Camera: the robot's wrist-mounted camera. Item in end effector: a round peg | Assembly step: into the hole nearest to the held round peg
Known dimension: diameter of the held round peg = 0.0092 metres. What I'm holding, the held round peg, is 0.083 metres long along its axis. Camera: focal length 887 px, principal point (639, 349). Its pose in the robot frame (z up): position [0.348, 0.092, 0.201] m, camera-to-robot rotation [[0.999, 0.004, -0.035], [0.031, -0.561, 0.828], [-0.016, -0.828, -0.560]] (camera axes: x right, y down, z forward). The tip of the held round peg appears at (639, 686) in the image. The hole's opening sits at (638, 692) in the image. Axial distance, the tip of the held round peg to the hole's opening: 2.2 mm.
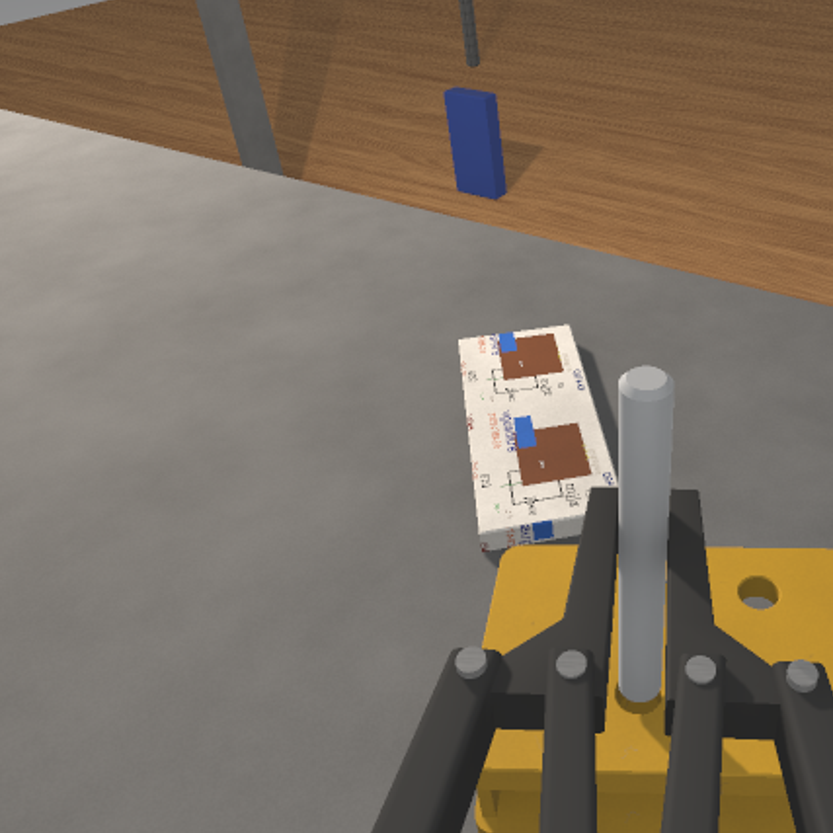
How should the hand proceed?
It's lined up and straight, so push it straight in.
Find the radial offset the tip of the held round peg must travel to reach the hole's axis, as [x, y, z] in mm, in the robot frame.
[-0.3, 0.0, 0.0]
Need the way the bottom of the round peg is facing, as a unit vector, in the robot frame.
[-0.03, 0.01, -1.00]
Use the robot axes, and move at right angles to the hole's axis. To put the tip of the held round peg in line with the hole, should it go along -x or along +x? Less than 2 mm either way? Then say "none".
none
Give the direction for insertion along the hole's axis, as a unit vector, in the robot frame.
[0.00, 0.00, -1.00]
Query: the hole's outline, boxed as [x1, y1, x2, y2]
[616, 673, 661, 713]
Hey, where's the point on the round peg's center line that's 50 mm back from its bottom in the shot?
(643, 521)
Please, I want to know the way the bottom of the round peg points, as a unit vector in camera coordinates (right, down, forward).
[-0.01, 0.82, 0.57]
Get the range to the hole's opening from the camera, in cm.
20.6 cm
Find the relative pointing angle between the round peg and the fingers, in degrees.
90°
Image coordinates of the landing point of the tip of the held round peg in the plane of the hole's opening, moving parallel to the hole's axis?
(639, 693)
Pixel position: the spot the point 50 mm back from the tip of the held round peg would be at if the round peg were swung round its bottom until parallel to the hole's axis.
(635, 519)
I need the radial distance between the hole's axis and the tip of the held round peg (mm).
0 mm
